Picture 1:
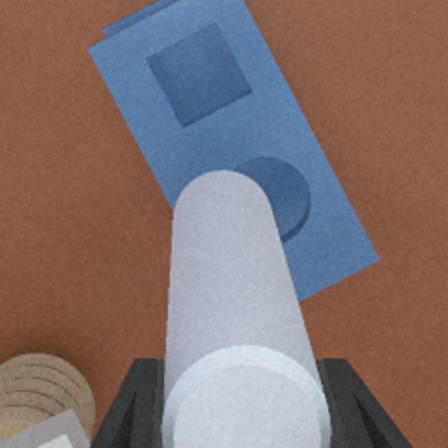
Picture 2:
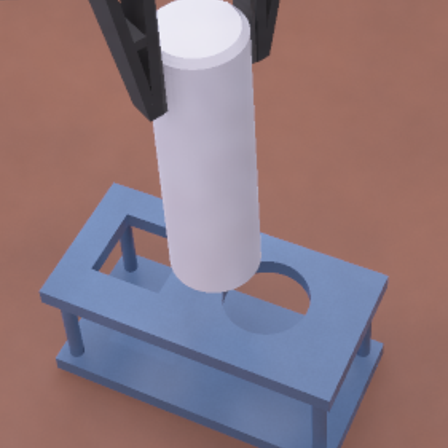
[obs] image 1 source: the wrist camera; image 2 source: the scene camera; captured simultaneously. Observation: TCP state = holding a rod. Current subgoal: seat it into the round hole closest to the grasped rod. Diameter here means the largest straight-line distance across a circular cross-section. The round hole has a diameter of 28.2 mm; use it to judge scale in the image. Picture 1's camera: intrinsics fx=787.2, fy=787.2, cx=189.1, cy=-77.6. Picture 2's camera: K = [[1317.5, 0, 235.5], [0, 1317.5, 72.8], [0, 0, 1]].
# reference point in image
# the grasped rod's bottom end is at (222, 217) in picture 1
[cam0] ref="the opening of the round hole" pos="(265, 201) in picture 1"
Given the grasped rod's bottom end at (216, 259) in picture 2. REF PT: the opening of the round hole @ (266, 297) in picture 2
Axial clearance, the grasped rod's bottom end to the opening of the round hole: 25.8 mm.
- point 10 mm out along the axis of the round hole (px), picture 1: (268, 214)
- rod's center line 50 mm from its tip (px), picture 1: (232, 304)
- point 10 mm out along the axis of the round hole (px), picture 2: (265, 278)
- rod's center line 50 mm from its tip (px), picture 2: (206, 146)
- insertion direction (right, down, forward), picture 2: [0.04, 0.71, 0.70]
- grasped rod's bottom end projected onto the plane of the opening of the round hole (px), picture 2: (220, 310)
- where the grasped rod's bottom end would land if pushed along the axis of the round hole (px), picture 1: (219, 184)
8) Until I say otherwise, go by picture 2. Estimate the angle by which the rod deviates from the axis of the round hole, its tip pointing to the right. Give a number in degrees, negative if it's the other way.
0.1
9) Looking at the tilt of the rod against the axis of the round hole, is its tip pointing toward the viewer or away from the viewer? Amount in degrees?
toward, 1.0 degrees
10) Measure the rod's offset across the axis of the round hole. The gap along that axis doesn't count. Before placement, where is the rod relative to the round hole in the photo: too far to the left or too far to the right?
It's too far to the left.
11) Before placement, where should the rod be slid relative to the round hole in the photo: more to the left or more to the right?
It should be slid more to the right.
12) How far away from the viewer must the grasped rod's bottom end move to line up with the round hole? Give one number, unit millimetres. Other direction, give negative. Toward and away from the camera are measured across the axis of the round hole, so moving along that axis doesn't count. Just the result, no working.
3.8
